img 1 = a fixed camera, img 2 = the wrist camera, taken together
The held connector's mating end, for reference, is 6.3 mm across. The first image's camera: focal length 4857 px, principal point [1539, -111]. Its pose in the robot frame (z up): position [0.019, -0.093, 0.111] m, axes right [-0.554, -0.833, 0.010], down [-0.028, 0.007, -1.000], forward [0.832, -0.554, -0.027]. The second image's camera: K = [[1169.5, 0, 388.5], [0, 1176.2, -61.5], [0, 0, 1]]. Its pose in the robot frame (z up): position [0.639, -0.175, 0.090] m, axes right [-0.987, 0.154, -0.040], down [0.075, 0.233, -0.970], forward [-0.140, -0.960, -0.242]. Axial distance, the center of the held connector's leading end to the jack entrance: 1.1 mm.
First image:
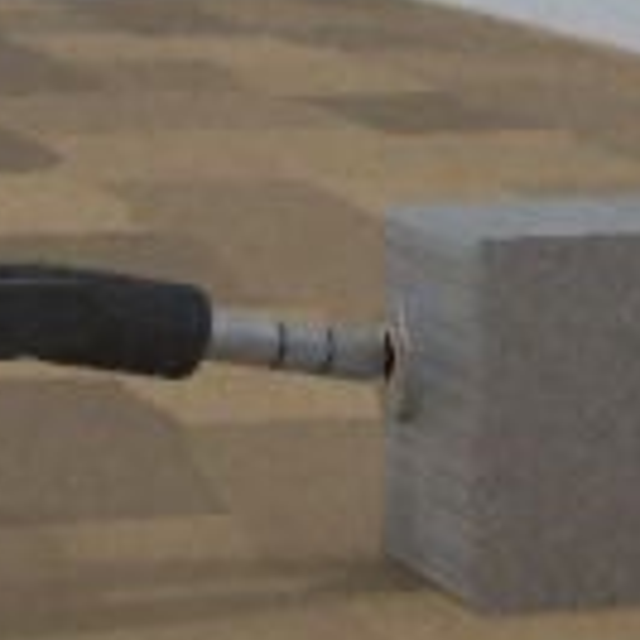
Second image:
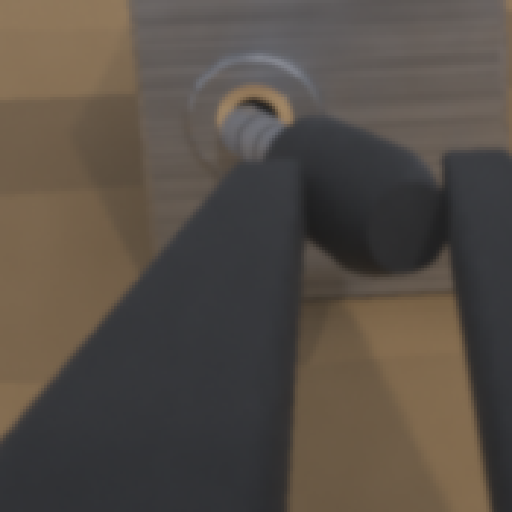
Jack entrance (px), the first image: [388, 357]
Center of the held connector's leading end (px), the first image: [377, 360]
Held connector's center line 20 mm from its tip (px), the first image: [249, 341]
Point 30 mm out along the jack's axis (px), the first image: [157, 367]
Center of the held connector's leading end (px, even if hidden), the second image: [242, 128]
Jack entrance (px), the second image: [254, 120]
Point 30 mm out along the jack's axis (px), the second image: [233, 230]
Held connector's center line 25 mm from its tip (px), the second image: [301, 163]
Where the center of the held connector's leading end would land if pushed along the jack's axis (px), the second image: [243, 125]
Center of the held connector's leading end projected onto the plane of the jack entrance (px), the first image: [385, 359]
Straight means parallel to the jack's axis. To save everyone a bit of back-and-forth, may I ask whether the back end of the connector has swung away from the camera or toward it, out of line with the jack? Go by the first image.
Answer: Toward
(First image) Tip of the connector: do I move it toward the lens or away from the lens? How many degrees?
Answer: Toward the lens, 23°
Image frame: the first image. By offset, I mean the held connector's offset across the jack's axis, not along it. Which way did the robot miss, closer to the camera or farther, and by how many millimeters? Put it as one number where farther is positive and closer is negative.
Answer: +2 mm
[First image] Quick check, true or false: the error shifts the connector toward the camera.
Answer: False
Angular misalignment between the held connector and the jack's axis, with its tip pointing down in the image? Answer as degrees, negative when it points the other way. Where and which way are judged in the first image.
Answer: +9
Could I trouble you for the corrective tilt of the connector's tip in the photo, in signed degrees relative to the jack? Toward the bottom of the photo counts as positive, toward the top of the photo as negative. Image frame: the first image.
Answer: -9°
